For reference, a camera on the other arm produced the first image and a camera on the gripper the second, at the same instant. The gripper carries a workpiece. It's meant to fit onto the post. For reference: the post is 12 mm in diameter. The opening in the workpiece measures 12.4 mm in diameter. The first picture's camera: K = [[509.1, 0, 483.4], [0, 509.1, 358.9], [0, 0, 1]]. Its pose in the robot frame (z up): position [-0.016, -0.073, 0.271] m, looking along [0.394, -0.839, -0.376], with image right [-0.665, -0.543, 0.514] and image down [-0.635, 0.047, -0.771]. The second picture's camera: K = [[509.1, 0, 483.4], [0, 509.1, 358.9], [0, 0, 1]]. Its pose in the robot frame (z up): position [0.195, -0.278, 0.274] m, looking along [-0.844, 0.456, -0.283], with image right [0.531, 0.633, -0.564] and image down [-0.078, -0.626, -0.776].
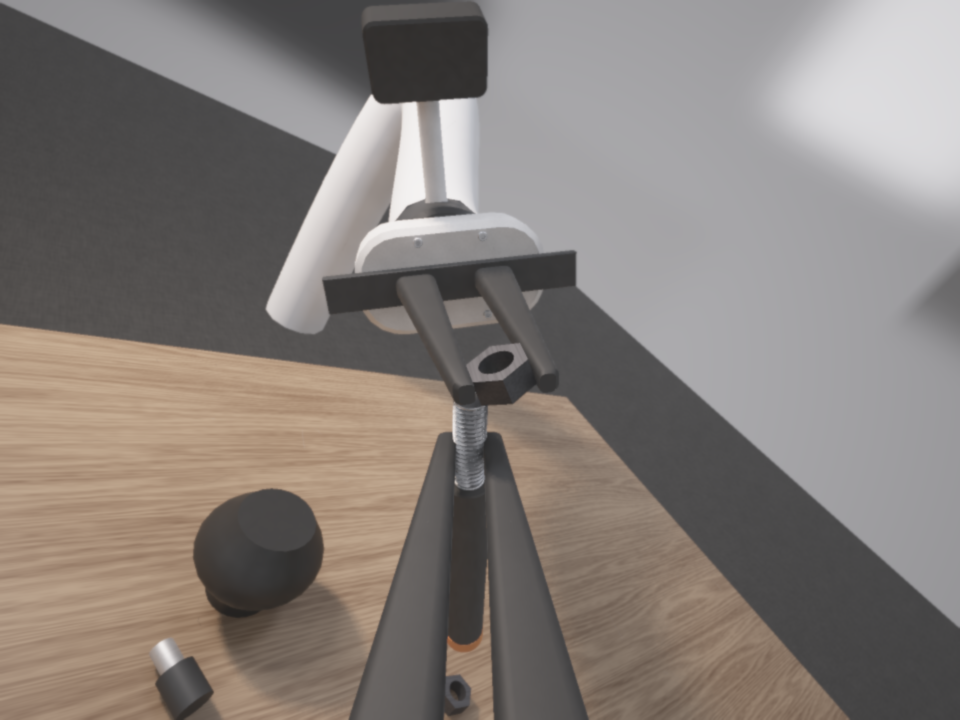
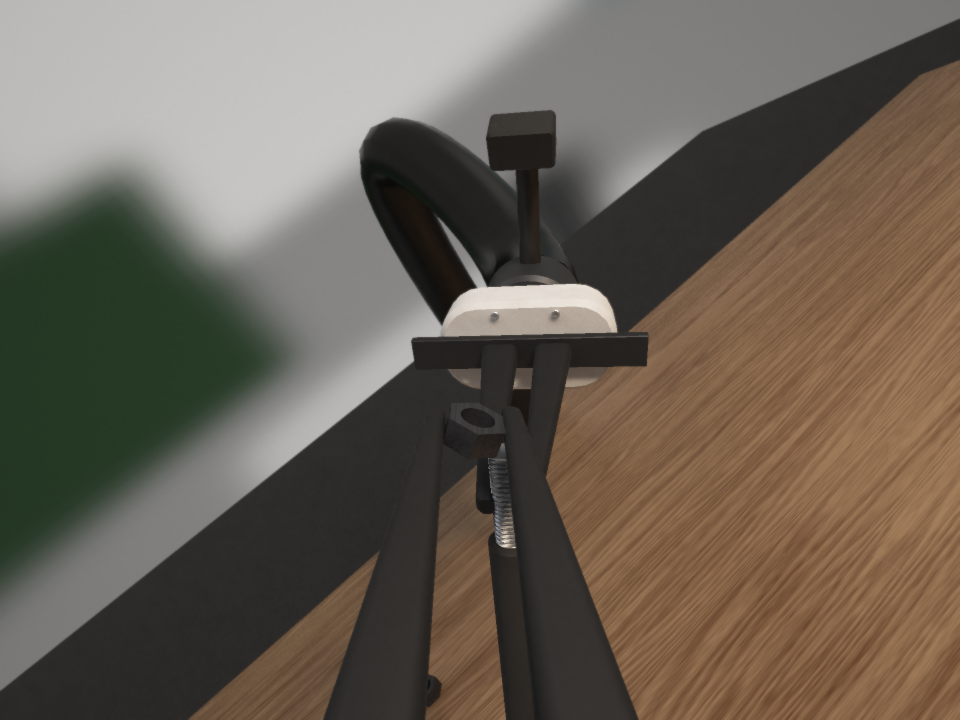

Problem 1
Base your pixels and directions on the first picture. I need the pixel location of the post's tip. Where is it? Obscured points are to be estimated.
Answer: [470, 398]

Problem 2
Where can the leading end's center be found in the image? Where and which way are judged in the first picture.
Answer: [506, 386]

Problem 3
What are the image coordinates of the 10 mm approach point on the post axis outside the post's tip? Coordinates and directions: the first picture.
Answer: [471, 373]

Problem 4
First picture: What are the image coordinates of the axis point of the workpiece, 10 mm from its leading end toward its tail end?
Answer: [496, 362]

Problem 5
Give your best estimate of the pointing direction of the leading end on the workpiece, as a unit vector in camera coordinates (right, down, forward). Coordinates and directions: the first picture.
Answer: [0.34, 0.79, 0.50]

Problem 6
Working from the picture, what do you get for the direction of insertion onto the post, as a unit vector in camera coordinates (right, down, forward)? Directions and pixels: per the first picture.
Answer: [-0.04, 0.85, 0.53]

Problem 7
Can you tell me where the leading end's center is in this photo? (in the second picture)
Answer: [469, 442]

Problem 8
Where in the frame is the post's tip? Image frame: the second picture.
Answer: [503, 451]

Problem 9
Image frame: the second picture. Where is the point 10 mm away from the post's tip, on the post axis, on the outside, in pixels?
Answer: [501, 425]

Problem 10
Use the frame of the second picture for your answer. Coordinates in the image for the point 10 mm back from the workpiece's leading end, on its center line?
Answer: [477, 418]

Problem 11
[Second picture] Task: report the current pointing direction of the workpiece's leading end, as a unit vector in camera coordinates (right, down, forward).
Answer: [-0.29, 0.88, 0.36]

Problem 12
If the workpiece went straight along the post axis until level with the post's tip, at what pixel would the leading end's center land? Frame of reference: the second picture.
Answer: [470, 453]

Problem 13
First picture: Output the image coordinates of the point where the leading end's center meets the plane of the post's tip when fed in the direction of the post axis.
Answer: [505, 396]

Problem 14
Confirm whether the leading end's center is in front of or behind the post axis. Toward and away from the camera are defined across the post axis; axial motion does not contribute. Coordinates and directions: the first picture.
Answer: behind

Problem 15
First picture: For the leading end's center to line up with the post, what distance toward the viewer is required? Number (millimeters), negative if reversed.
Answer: 2.0

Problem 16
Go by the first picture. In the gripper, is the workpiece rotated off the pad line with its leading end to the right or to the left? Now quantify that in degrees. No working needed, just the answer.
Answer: right, 18°

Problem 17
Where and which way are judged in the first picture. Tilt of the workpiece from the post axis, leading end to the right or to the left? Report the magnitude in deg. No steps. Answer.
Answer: right, 22°

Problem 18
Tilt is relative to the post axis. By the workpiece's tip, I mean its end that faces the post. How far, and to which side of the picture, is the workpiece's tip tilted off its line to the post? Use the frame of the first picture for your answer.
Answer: 22° to the right

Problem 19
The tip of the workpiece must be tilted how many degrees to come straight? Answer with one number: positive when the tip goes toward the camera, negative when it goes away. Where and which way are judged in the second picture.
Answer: +4°

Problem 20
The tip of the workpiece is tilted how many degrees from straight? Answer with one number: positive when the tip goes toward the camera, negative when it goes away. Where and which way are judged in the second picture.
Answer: -4°
